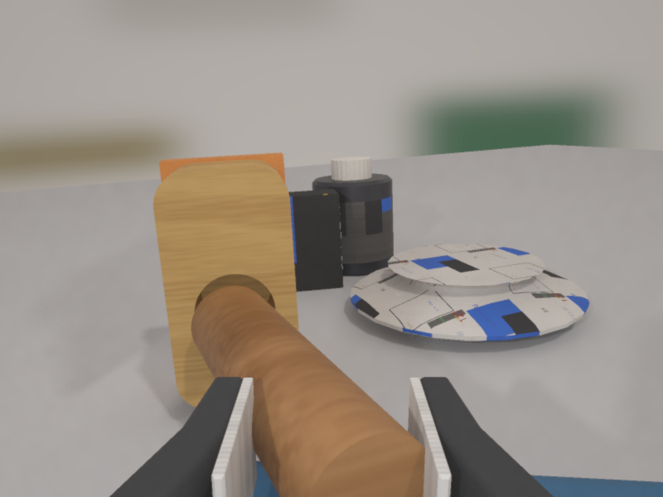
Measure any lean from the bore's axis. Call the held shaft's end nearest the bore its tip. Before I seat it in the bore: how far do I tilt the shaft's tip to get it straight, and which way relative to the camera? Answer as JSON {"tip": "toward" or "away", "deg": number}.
{"tip": "toward", "deg": 2}

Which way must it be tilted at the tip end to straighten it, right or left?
right

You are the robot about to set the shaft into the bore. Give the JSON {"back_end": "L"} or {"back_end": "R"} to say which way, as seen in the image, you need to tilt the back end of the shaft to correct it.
{"back_end": "L"}

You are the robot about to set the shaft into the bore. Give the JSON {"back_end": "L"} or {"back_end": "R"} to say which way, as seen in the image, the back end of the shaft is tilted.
{"back_end": "R"}

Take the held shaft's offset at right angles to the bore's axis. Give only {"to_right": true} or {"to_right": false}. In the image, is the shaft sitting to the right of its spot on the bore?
{"to_right": false}

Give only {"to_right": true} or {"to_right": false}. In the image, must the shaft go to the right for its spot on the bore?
{"to_right": true}

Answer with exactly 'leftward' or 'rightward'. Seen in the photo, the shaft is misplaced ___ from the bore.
leftward

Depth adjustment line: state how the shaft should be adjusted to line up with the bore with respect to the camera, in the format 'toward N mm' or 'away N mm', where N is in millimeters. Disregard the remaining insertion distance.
toward 1 mm

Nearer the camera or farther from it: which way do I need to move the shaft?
Nearer the camera.
